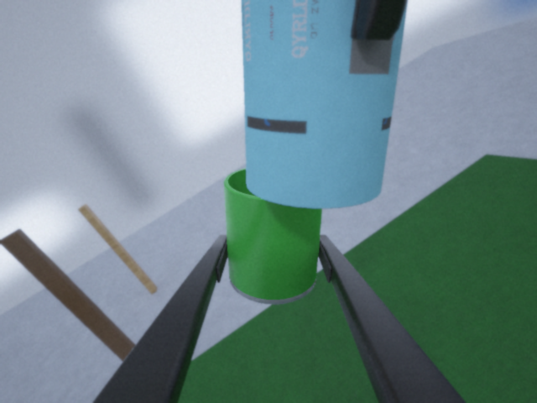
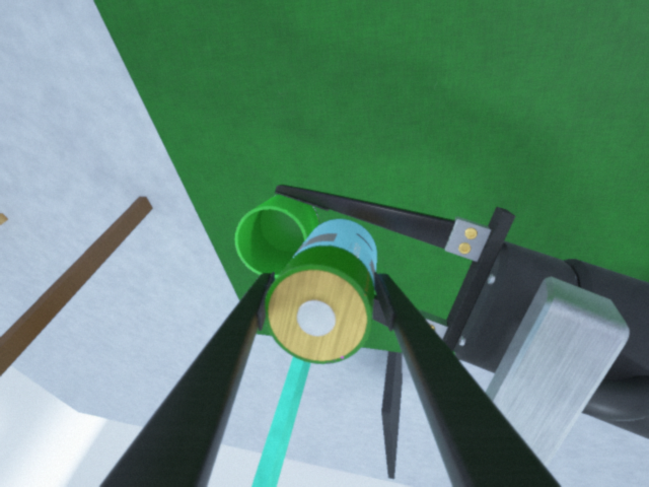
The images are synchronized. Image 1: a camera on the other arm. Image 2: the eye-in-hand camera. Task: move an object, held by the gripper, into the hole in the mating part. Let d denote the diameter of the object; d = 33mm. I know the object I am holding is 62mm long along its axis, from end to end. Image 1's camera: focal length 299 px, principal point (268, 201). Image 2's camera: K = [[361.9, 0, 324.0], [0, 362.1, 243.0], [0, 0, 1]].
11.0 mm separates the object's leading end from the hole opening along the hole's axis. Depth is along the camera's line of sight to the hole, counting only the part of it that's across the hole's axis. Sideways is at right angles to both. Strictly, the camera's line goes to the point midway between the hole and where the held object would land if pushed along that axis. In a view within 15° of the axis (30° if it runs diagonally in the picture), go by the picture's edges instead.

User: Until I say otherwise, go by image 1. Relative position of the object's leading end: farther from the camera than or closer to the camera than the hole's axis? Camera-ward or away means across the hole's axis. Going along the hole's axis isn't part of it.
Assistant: Closer
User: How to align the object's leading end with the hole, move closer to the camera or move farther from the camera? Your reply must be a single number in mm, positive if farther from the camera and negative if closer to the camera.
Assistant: 33.7
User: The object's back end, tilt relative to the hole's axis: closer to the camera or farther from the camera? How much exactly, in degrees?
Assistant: 2° farther
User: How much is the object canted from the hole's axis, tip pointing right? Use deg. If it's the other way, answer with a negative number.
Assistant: 1
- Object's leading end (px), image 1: (312, 184)
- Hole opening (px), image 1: (274, 179)
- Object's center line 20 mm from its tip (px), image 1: (316, 100)
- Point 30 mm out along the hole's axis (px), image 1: (275, 94)
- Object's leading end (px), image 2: (340, 254)
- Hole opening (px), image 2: (270, 243)
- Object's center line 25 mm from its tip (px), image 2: (333, 273)
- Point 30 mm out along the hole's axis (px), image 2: (252, 263)
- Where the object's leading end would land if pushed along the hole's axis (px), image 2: (342, 247)
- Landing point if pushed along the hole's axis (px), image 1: (309, 223)
